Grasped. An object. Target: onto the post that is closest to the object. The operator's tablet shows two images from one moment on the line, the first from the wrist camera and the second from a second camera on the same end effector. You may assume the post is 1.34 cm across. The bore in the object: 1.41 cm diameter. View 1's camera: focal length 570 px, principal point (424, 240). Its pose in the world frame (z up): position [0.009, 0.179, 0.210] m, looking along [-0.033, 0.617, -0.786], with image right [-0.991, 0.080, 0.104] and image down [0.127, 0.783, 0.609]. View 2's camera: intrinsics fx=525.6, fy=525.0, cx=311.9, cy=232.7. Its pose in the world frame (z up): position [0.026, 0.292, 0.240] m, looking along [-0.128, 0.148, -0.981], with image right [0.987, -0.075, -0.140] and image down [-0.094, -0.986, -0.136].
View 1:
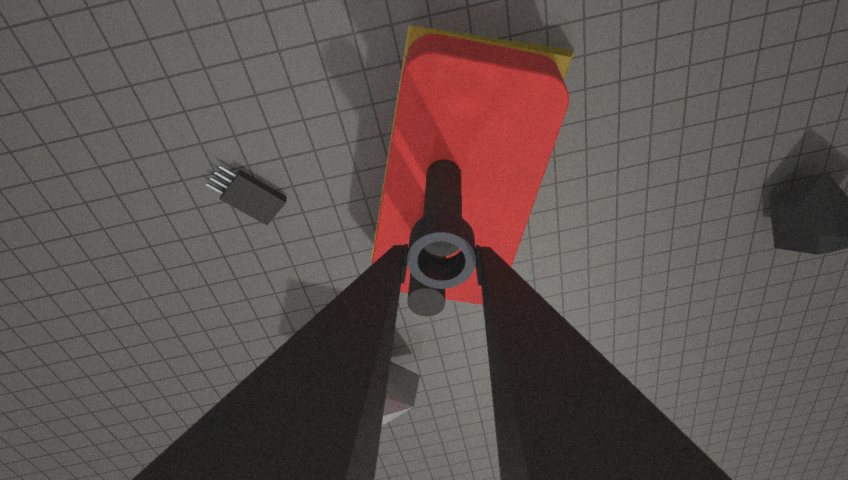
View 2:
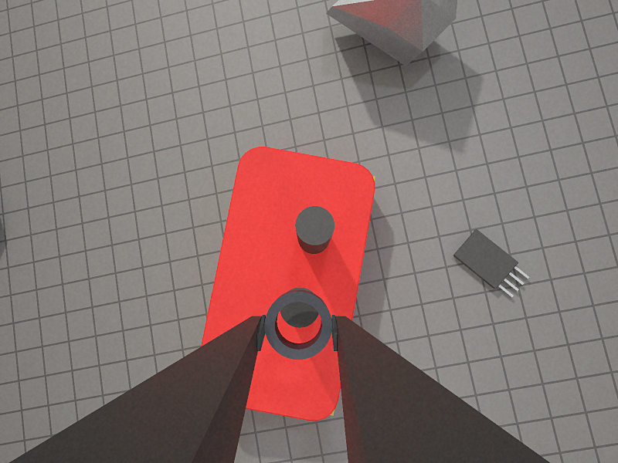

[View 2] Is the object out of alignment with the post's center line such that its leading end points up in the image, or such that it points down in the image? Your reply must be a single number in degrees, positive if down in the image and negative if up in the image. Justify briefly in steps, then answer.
Leading end at (299, 321)
10 mm back along its center line: (298, 324)
If it were straight, that would be at (298, 323)
The difference has a component of 1.8 px down in the image
At about 3.36 px/mm, that's 1.8 / 3.36 = 0.5 mm
Its tail end leans asin(0.5 / 10) = 3° that way, so its leading end points up in the image
So: -3
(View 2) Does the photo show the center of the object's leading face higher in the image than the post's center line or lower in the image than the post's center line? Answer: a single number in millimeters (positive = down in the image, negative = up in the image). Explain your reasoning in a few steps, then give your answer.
Leading end at (299, 321), post at (299, 307)
Gap along the axis ≈ 5.6 mm
Pushed straight on, it lands at (299, 320)
Its miss has a component of 12.8 px down in the image
Scale that way ≈ 3.05 px/mm
Offset = 12.8 / 3.05 = 4.2 mm
So: +4.2
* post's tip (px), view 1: (441, 239)
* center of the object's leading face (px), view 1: (442, 239)
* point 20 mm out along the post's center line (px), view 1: (440, 280)
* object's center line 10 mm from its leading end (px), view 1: (441, 258)
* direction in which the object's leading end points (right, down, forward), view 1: [0.05, -0.55, 0.84]
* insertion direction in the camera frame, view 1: [0.04, -0.59, 0.81]
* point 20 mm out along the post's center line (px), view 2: (298, 309)
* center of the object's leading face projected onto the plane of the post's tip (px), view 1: (442, 229)
